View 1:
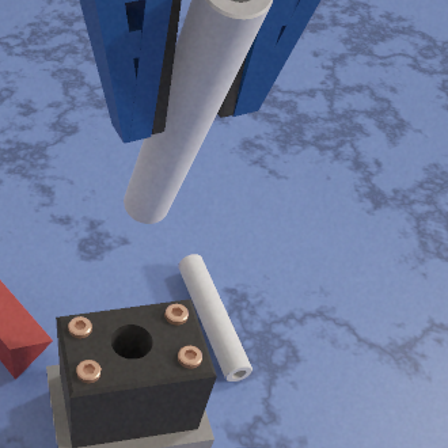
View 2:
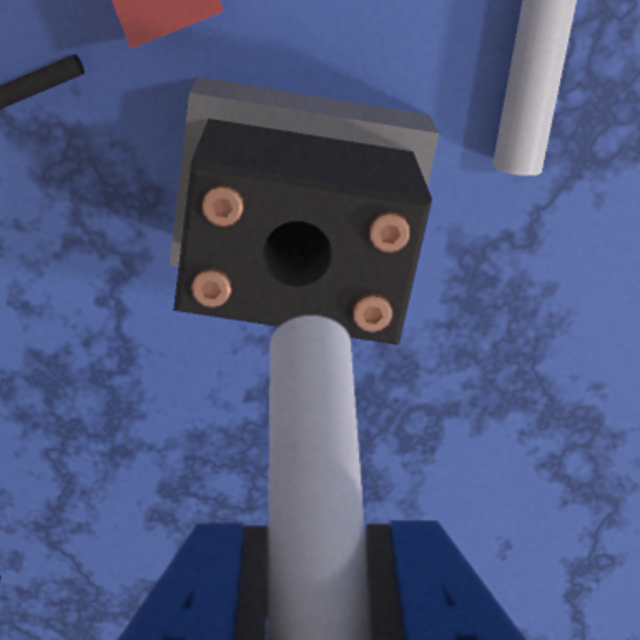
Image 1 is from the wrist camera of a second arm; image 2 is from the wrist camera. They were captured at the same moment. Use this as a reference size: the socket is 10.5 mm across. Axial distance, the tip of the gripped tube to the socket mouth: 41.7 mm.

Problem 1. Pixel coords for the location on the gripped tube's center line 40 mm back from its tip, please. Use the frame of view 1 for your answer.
(213, 43)

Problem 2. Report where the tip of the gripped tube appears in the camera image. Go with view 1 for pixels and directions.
(146, 203)

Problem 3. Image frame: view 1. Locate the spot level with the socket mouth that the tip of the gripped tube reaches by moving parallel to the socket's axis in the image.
(132, 327)

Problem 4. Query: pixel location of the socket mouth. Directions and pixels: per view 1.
(131, 341)

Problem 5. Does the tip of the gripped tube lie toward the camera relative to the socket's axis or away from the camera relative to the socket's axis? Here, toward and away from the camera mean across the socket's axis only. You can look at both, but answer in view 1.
Away

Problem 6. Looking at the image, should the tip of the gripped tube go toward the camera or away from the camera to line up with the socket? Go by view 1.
Toward

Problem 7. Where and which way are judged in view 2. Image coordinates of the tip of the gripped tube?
(310, 346)

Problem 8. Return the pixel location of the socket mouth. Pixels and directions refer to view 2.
(297, 254)

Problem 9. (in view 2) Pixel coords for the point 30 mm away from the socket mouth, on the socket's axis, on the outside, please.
(295, 335)

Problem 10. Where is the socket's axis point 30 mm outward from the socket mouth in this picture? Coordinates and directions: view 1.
(141, 260)

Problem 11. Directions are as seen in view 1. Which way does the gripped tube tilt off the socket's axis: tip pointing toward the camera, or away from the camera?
Away

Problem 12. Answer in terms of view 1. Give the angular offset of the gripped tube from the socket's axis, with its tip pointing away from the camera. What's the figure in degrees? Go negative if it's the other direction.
16

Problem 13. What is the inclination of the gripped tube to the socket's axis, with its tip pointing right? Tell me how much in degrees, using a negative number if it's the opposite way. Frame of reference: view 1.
-9

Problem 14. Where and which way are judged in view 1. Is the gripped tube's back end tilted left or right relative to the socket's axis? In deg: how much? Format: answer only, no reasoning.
Right, 9°

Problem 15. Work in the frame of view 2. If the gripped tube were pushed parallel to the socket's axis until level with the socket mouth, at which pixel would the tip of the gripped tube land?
(308, 229)

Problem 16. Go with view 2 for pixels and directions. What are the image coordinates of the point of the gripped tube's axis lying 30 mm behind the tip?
(317, 572)
